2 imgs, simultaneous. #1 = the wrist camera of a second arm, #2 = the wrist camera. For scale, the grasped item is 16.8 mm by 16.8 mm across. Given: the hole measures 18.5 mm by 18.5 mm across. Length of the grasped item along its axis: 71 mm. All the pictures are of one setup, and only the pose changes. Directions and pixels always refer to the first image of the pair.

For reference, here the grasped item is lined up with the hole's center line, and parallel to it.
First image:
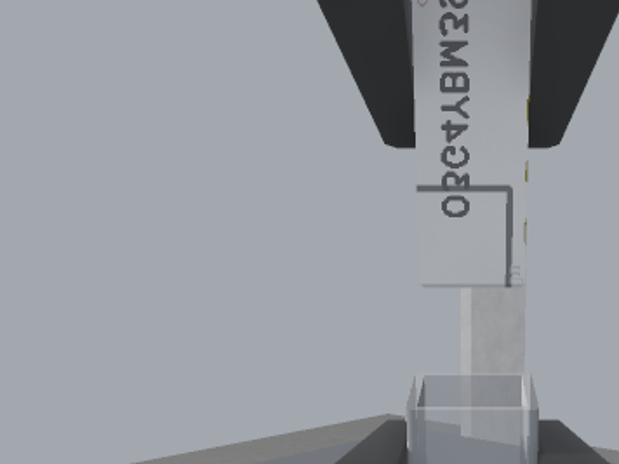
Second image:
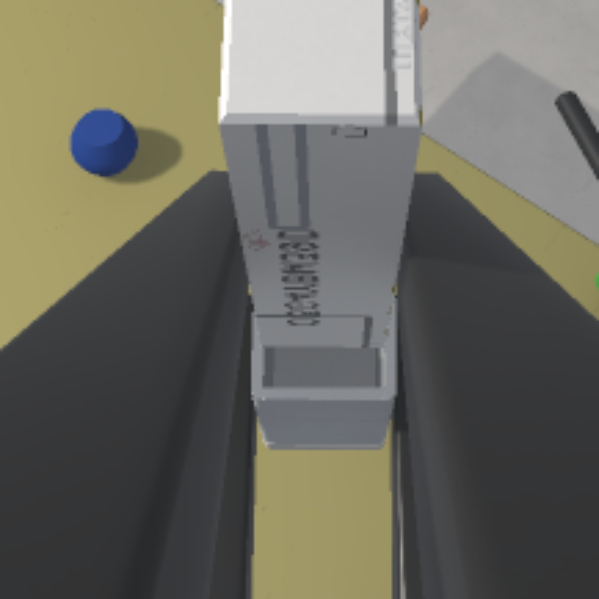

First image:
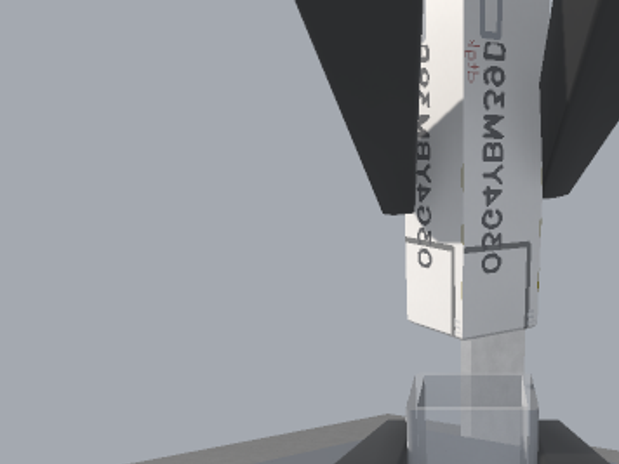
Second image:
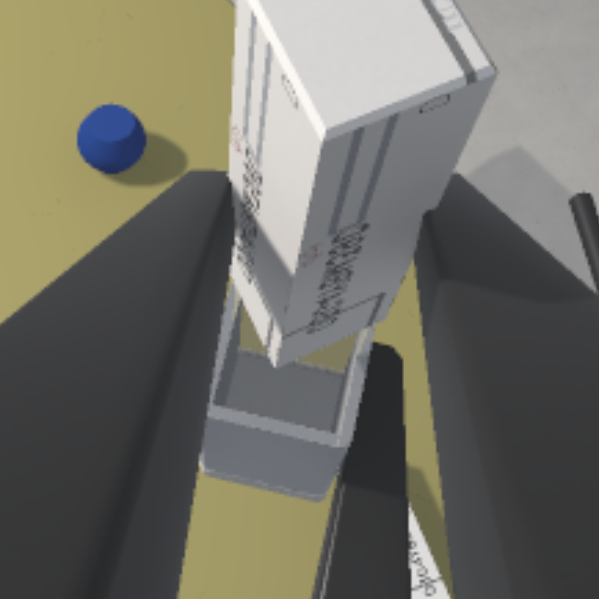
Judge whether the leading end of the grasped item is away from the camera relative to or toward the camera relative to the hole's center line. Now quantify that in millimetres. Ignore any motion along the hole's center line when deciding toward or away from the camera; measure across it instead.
Away, 6.4 mm
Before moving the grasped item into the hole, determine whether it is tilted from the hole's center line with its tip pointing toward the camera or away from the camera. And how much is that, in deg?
Away, 1°
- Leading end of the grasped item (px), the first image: [471, 325]
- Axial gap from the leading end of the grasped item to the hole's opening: 10.3 mm
